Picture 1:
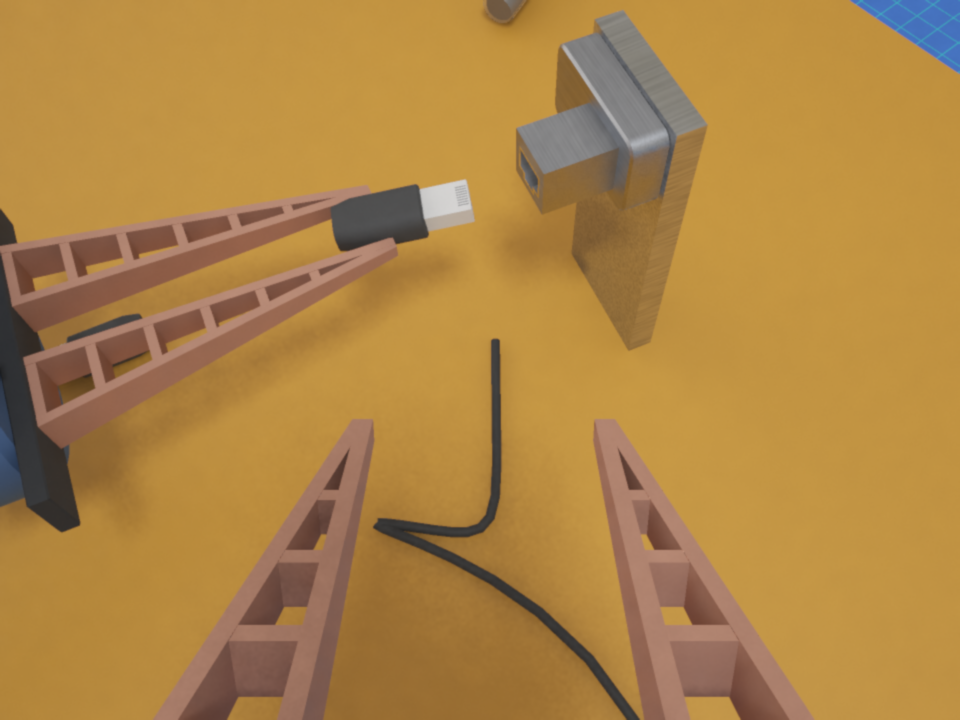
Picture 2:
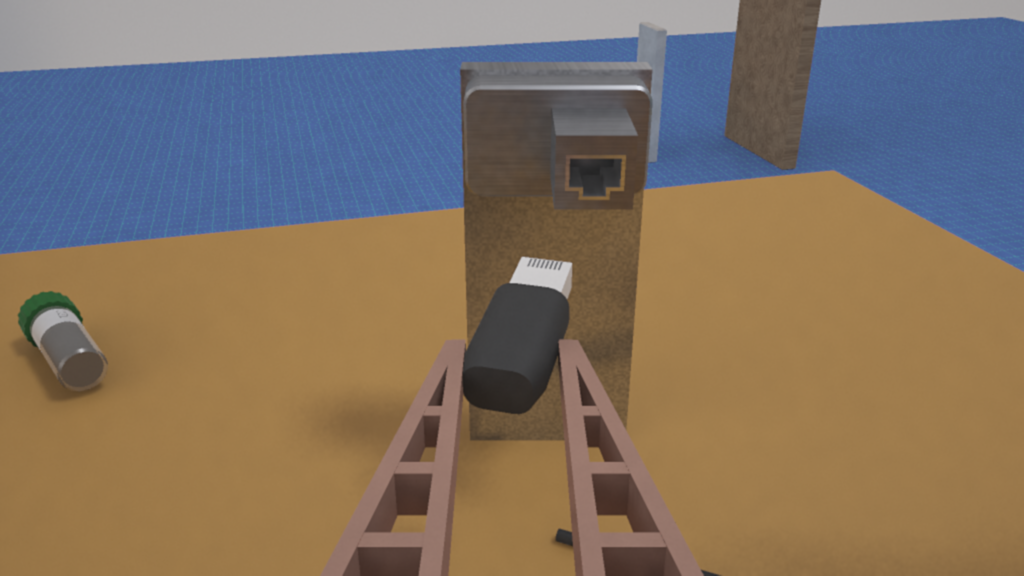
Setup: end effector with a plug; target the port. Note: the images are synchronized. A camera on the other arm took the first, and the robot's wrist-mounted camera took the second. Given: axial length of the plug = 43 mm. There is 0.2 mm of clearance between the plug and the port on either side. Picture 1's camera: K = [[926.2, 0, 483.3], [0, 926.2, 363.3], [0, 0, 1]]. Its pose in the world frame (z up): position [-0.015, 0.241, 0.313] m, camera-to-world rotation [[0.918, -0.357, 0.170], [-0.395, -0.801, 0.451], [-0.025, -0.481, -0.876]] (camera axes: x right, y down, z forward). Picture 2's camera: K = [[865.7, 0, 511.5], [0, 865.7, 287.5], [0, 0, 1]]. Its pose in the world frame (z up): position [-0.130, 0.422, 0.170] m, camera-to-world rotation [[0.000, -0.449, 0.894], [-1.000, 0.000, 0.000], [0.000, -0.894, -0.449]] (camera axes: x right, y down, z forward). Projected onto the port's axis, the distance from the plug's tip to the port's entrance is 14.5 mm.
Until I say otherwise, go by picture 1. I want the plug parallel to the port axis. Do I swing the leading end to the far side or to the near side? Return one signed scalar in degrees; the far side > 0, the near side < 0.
14
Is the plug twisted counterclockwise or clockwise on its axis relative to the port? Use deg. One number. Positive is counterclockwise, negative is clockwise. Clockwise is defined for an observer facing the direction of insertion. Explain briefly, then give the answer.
Across its leading end, its midline runs from x=467, y=185 to x=473, y=215
Matched to the port, that would run from x=467, y=185 to x=473, y=215
So it's rolled about 0°
So: 0
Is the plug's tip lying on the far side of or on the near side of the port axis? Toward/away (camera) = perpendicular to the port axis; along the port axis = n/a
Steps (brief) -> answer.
Picture 1: leading end at x=470, y=200, port at x=529, y=172
Picture 2: leading end at x=547, y=271, port at x=595, y=173
Let g be the gap along the axis, d the offset away from picture 1's camera, and s the offset downward in picture 1
s ≈ 2.1 mm
In picture 1 it looks 20.0 mm out along the axis: 0.96 g + 0.28 d = 20.0
In picture 2 it looks -16.2 mm across the axis (right is positive): -0.8 d + 0.59 s = -16.2
Solving: g = 14.5 mm, d = 21.8 mm
So: Far side
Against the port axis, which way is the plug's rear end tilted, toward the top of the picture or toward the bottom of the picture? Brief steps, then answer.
Leading end at x=470, y=200
30 mm back along its center line: x=376, y=220
If it were straight, that would be at x=380, y=232
The difference has a component of 12.7 px toward the top of the picture
At about 3.28 px/mm, that's 12.7 / 3.28 = 3.9 mm
Its rear end leans asin(3.9 / 30) = 7° that way, so its leading end points toward the bottom of the picture
So: Up
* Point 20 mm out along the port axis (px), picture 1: x=465, y=194
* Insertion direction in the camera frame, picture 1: [0.92, -0.36, 0.17]
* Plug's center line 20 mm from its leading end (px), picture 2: x=526, y=321
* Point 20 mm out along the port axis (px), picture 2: x=603, y=204
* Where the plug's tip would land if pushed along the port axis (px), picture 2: x=544, y=245
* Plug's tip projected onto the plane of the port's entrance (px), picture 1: x=512, y=185
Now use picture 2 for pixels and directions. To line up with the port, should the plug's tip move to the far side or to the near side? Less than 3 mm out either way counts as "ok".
Near side
